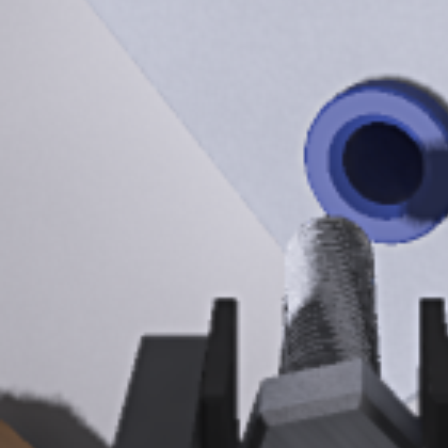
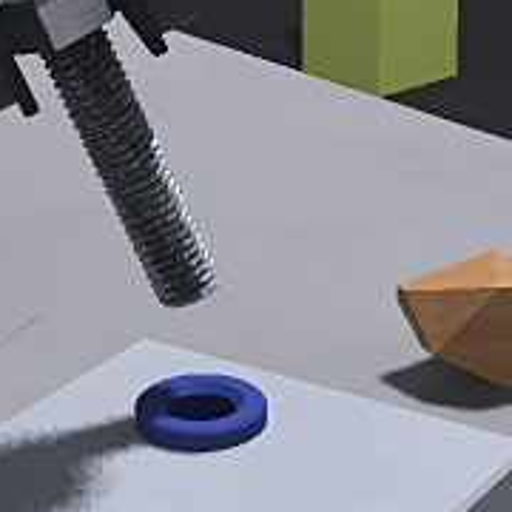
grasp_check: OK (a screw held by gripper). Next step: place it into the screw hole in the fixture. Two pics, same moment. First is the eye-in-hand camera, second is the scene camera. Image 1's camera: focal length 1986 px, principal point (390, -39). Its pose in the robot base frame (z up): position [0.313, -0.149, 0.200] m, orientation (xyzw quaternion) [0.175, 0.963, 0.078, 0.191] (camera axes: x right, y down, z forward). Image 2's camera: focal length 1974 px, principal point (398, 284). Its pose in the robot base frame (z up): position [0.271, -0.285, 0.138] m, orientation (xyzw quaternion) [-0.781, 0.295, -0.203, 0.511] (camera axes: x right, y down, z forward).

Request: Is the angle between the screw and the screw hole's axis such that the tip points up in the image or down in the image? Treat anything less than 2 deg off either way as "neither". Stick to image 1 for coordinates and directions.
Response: neither

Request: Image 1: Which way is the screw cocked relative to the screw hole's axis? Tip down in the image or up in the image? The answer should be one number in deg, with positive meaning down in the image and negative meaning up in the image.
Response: -1

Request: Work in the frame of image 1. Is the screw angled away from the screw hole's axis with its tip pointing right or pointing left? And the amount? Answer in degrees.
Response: 22 deg left

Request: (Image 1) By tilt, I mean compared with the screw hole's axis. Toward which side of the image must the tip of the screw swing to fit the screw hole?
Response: Right

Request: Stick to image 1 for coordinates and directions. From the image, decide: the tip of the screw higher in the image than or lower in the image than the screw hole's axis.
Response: Lower

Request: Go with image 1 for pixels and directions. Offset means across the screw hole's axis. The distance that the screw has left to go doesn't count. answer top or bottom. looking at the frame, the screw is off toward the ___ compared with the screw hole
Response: bottom
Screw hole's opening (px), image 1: (379, 167)
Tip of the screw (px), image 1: (330, 255)
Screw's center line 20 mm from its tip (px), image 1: (329, 353)
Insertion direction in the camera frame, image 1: [0.34, -0.22, 0.91]
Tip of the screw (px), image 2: (190, 290)
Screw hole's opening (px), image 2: (200, 400)
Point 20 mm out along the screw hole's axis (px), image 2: (196, 243)
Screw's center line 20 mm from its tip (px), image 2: (121, 145)
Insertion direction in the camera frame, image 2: [-0.02, 0.92, 0.40]
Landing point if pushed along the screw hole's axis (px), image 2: (193, 385)
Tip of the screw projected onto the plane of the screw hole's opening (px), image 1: (378, 208)
